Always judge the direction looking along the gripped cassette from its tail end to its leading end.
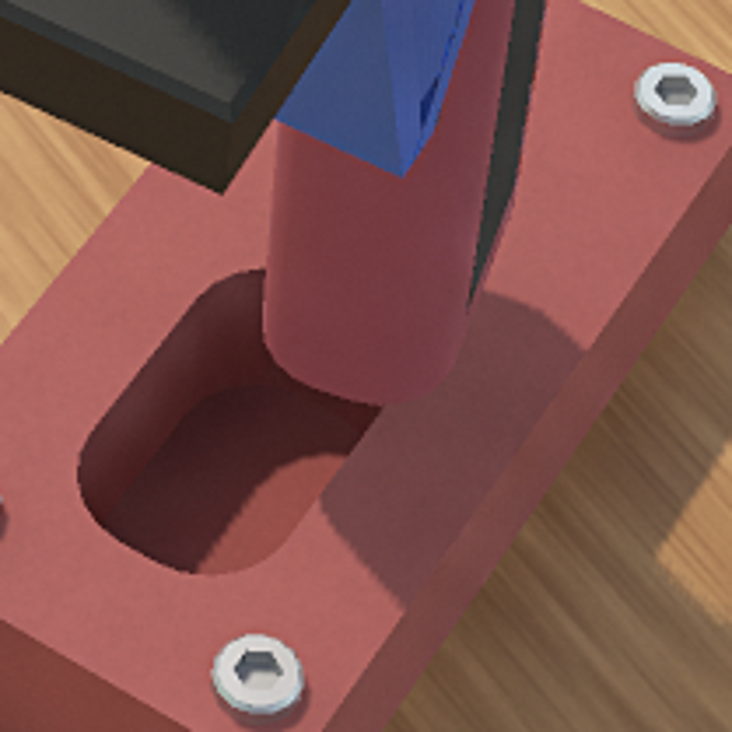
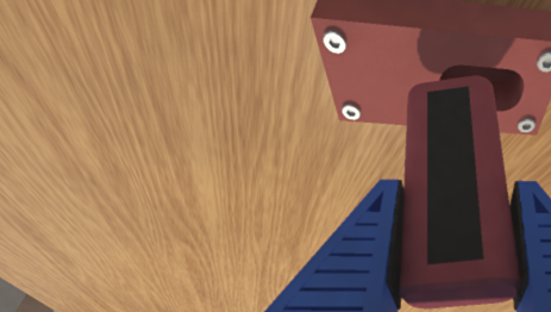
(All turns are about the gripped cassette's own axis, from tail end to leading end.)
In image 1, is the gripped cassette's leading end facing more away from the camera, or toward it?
away

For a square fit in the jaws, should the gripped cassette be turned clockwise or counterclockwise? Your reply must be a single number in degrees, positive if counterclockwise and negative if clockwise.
-8

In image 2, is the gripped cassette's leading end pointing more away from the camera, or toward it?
away
